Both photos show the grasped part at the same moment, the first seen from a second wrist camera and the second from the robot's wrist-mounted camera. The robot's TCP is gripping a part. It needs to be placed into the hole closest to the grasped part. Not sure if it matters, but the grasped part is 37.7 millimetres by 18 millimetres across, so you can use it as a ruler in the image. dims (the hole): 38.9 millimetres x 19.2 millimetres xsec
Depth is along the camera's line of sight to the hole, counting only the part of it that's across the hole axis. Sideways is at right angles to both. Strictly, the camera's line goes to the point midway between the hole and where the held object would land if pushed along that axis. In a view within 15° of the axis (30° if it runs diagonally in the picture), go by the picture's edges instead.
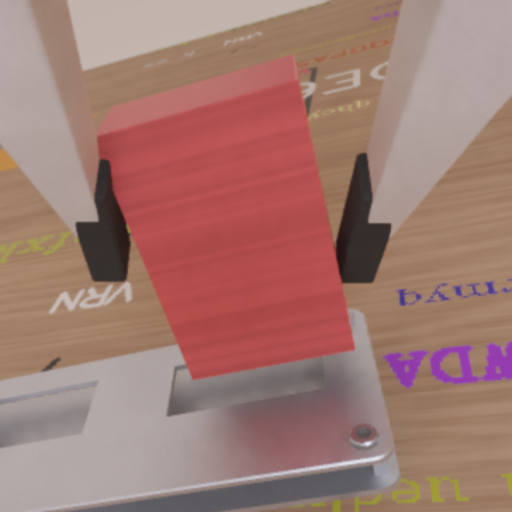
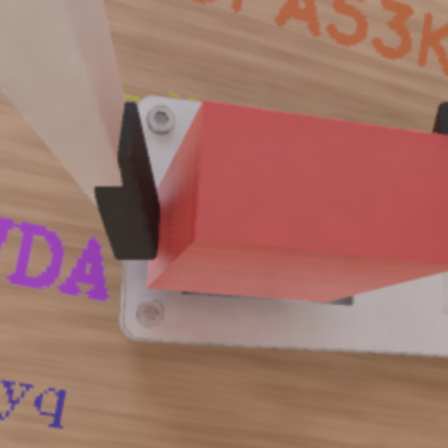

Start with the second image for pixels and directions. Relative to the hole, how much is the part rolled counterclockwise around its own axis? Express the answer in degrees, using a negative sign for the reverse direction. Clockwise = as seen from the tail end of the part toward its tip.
0
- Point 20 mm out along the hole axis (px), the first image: (221, 311)
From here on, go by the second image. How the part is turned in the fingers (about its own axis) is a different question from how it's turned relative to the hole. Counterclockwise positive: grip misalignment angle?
-3°
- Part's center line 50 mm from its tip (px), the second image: (317, 201)
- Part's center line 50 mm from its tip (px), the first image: (210, 143)
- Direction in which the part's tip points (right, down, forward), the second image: [-0.26, 0.06, 0.96]
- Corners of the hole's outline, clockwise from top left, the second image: (186, 204), (356, 221), (353, 306), (181, 294)
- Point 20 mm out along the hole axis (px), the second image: (298, 242)
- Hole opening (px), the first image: (244, 376)
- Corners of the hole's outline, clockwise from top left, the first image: (174, 366), (319, 337), (326, 388), (165, 416)
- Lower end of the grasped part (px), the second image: (240, 252)
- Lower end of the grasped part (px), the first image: (271, 342)
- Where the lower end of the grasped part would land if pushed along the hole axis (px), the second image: (232, 257)
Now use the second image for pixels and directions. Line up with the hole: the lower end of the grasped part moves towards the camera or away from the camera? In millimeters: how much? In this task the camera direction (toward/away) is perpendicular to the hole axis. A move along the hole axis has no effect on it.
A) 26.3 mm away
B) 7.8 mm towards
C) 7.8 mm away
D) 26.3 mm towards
C
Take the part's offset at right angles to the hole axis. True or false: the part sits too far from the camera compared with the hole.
False
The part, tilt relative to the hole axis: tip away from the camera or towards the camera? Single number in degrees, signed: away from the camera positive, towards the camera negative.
0
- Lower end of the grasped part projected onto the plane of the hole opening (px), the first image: (279, 367)
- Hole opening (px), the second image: (272, 256)
